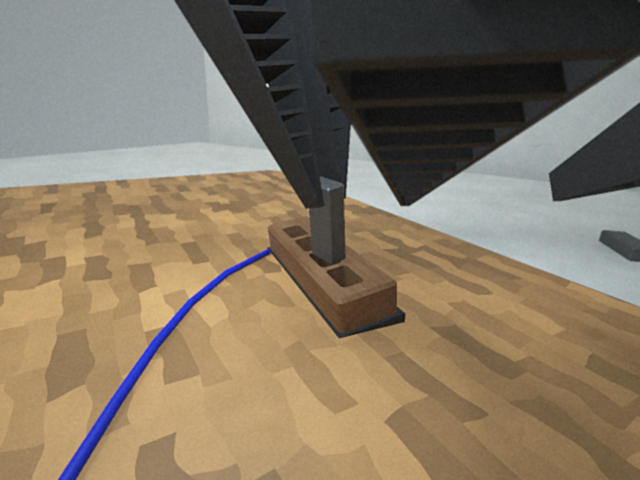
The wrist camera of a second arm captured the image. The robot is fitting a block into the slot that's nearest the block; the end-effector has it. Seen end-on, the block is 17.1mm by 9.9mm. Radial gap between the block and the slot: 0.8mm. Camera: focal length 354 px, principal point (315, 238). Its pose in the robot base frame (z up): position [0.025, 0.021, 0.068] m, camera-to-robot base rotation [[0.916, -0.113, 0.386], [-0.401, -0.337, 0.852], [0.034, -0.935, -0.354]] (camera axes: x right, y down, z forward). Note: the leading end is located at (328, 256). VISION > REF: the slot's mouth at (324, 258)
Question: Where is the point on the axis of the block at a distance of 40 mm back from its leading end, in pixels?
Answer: (324, 182)
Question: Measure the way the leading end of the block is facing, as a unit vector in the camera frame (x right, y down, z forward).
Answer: [0.06, 0.88, 0.47]
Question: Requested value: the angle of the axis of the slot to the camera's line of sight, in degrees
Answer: 62.7°
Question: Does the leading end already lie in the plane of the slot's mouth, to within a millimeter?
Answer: yes
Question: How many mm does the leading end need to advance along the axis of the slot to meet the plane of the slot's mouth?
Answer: 1 mm
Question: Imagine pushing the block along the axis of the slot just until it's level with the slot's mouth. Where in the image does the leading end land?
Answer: (328, 257)
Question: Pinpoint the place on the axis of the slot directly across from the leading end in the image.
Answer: (324, 256)
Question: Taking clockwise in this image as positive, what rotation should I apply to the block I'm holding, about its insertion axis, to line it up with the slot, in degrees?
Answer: +14.7°
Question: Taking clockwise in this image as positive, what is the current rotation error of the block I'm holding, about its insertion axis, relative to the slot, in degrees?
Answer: -14.7°
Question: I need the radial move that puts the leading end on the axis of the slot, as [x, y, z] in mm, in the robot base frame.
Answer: [-2.1, 1.0, -0.3]
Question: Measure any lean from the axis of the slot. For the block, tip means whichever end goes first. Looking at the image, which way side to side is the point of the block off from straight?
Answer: Left
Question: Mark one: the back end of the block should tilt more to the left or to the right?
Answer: left
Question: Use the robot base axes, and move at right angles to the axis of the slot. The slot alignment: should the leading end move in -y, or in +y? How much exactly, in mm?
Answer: +y, 1 mm
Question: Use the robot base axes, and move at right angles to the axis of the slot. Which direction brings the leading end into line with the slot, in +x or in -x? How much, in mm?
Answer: -x, 2 mm
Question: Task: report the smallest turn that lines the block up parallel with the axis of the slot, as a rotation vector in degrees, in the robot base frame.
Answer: [-4, 0, -1]
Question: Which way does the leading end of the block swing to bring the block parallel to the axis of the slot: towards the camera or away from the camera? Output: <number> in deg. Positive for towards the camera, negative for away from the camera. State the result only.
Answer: 3.9
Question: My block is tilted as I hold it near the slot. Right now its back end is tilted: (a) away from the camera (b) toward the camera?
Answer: b
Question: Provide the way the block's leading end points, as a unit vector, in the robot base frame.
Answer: [0.14, 0.08, -0.99]
